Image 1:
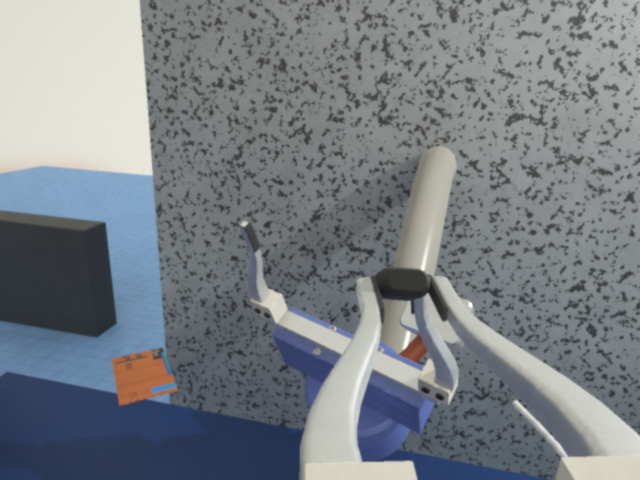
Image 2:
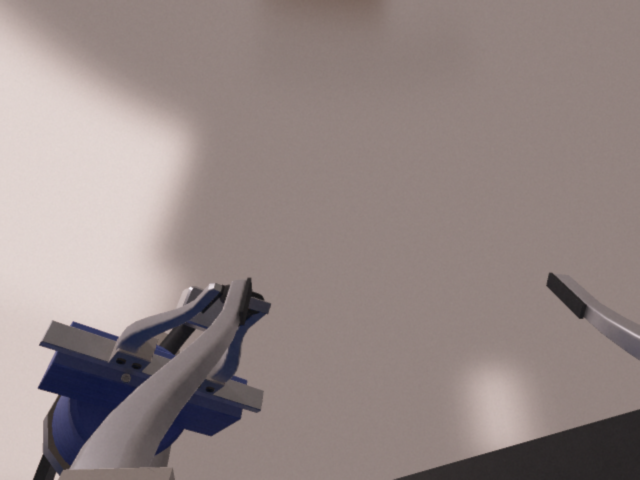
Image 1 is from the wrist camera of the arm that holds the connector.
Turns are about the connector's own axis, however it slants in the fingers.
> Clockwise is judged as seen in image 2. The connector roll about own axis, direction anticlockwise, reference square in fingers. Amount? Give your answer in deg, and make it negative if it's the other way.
5
